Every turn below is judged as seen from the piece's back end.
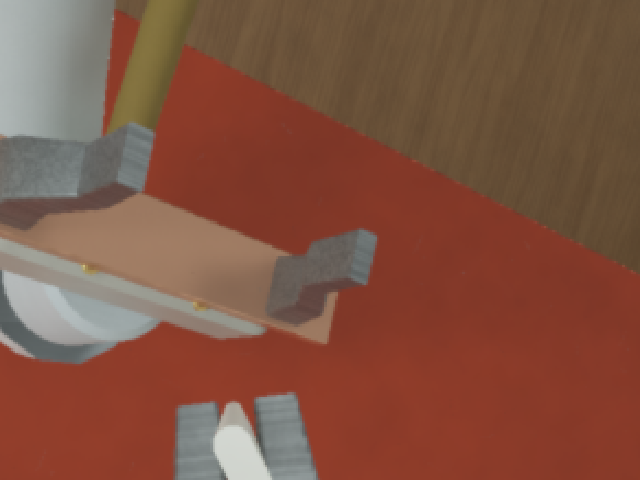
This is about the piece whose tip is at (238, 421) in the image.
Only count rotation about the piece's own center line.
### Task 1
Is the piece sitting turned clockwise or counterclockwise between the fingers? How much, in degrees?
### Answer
20.5 degrees counterclockwise
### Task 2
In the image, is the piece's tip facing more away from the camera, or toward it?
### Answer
away
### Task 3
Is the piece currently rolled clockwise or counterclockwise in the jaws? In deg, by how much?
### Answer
20.5 degrees counterclockwise
